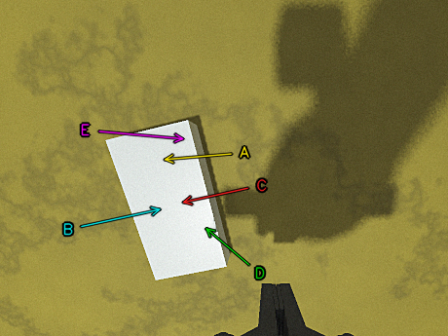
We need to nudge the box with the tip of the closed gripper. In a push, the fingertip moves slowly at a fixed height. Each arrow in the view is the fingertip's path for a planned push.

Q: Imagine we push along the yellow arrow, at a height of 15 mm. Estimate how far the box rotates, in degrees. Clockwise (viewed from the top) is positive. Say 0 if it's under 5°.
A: -29
